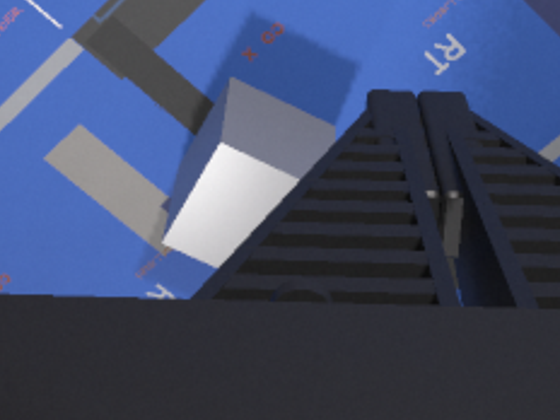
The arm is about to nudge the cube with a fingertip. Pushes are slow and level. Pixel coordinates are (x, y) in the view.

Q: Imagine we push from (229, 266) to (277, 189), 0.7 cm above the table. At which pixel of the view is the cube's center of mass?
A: (253, 181)

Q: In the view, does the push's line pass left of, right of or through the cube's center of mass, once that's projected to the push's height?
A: Right of it

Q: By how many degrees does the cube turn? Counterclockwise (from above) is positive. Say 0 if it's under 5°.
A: 27
